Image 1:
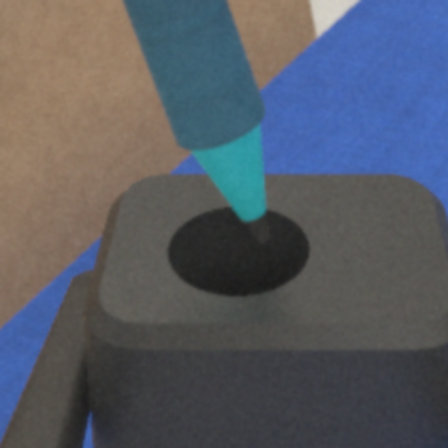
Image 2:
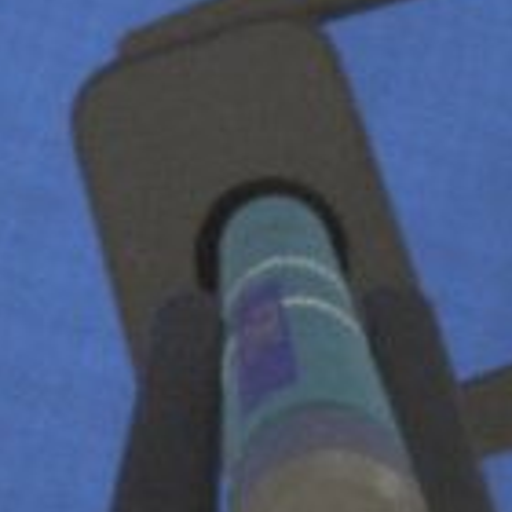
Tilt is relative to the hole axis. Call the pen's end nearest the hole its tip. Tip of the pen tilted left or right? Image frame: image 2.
Left
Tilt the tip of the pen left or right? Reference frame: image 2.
Right
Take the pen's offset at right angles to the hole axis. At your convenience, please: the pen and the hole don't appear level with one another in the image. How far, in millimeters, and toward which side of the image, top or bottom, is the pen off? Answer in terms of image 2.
Toward the top, 3.0 mm
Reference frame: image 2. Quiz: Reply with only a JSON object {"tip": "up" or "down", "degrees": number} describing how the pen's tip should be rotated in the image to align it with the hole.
{"tip": "down", "degrees": 18}
